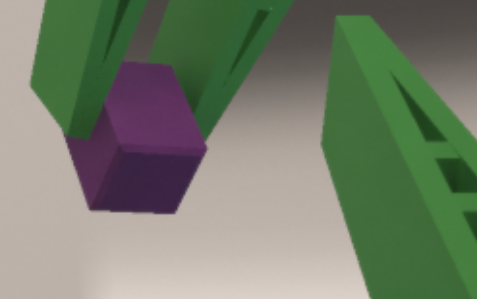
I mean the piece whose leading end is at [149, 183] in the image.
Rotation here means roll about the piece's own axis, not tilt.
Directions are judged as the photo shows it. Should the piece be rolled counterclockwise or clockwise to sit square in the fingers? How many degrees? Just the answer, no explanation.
8° clockwise
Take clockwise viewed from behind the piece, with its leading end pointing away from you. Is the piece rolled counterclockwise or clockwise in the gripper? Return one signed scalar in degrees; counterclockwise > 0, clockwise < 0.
-8
